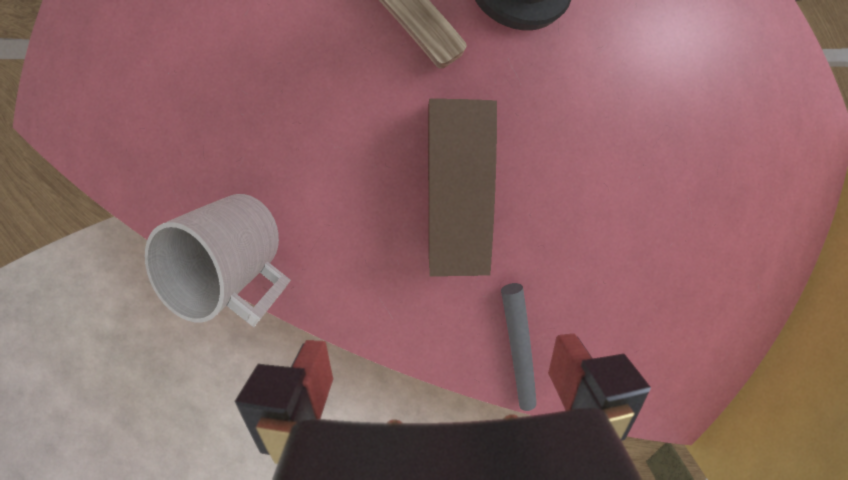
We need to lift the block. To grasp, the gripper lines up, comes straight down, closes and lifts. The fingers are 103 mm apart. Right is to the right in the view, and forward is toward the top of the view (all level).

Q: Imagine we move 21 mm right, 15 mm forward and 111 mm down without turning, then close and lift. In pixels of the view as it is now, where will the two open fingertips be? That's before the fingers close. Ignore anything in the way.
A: (392, 249) and (529, 247)

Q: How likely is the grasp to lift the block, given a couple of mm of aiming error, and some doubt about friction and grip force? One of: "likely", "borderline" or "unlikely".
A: unlikely
